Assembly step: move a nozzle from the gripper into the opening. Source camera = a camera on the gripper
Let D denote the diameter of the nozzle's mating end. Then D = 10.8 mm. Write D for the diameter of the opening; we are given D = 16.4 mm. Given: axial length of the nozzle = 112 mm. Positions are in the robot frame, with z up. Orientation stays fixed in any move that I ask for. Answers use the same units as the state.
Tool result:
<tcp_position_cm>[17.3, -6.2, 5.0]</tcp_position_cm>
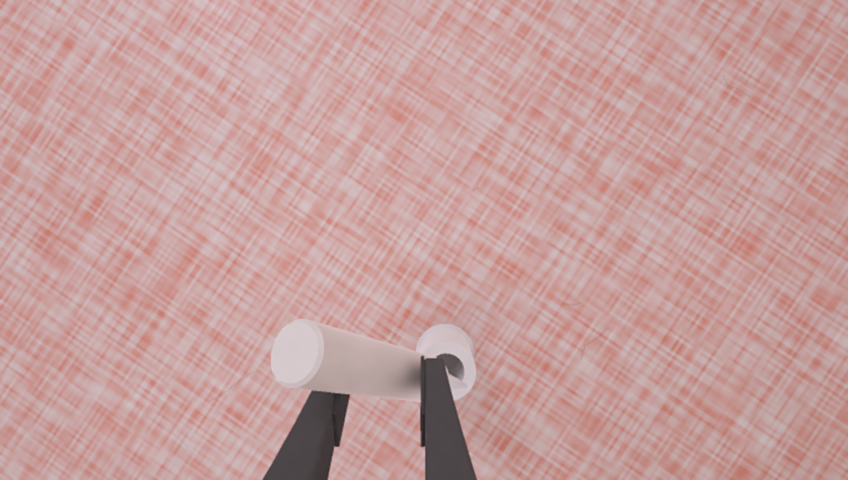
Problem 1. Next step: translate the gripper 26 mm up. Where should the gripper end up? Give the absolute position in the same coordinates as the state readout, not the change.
[17.3, -6.2, 7.6]
